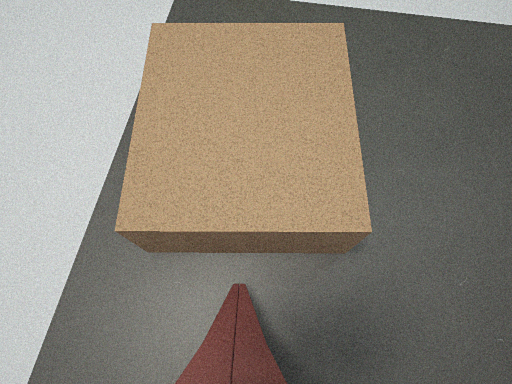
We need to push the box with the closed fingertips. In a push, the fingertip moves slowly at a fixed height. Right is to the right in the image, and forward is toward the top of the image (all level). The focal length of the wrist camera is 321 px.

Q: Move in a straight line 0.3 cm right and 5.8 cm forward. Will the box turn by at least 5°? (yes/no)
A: no
